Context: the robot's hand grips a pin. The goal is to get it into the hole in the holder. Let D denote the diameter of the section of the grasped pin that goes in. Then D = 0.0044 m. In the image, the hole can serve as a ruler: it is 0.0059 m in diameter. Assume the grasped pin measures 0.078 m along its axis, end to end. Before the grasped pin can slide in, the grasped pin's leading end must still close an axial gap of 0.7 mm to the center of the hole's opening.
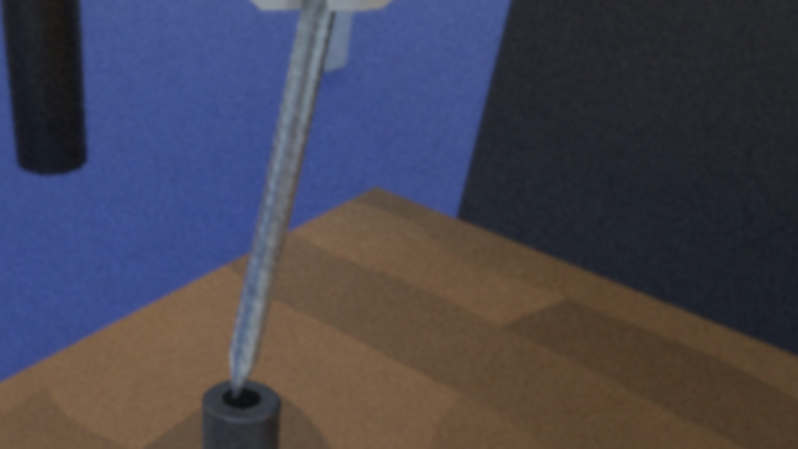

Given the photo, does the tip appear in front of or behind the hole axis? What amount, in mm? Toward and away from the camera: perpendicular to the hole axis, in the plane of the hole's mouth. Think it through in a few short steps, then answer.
Tip at (235, 396), hole at (241, 398)
Gap along the axis ≈ 0.7 mm
Pushed straight in, it lands at (235, 401)
Its miss has a component of 3.4 px toward the viewer
Scale that way ≈ 3.7 px/mm
Offset = 3.4 / 3.7 = 0.9 mm
So: In front, 0.9 mm

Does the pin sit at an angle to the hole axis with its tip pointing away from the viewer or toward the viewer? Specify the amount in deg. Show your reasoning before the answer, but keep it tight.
If it were straight, the pin would be seen about 59° from end-on
It's seen about 65° from end-on
Its tail end leans 65 - 59 = 6° away from the viewer, so its tip points toward the viewer
So: Toward, 6°

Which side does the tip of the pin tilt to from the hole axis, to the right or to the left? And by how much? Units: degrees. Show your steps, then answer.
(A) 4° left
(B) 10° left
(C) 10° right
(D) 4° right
Tip at (235, 396)
50 mm back along its center line: (311, 45)
If it were straight, that would be at (242, 39)
The difference has a component of 70.8 px to the right
At about 8.01 px/mm, that's 70.8 / 8.01 = 8.8 mm
Its tail end leans asin(8.8 / 50) = 10° that way, so its tip points to the left
So: B
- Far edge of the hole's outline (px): (241, 387)
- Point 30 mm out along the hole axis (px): (245, 200)
